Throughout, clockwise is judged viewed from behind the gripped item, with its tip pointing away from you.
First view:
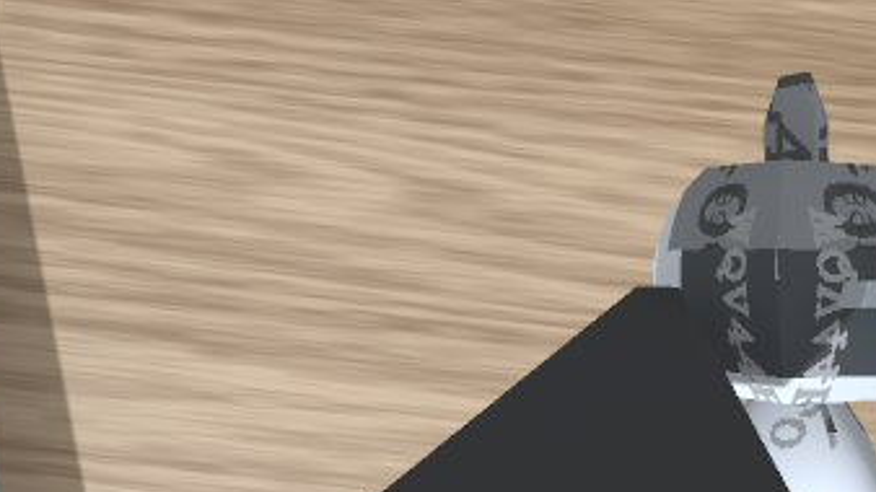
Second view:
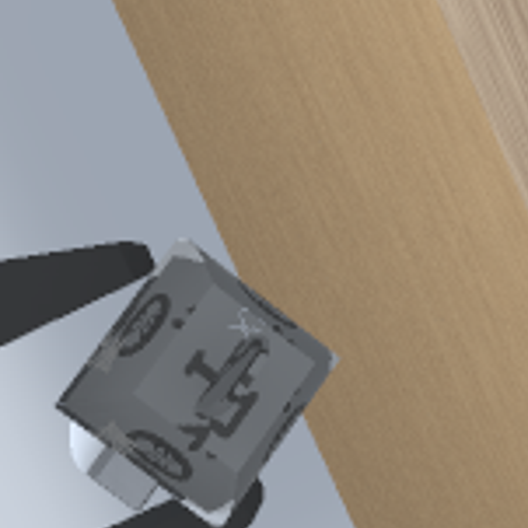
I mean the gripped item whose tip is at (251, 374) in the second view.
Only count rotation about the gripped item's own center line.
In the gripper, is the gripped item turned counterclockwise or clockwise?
clockwise
